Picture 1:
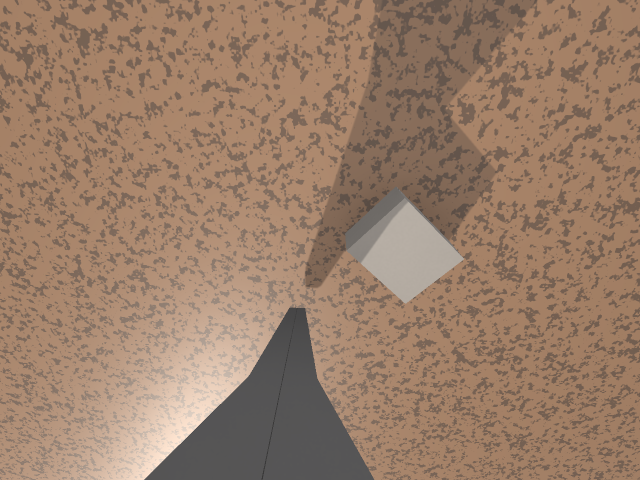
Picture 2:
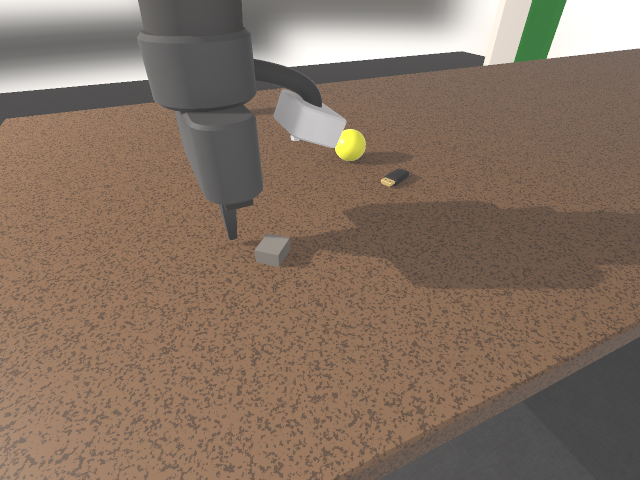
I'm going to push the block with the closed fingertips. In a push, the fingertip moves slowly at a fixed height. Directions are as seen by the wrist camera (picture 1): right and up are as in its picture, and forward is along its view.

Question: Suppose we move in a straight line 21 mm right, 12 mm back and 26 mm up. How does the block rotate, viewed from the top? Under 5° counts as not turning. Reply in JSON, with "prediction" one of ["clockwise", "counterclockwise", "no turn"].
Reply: {"prediction": "clockwise"}

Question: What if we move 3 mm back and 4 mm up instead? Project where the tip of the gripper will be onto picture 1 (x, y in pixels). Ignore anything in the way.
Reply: [297, 304]

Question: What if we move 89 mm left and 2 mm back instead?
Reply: [31, 316]

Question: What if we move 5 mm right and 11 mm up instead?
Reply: [313, 281]
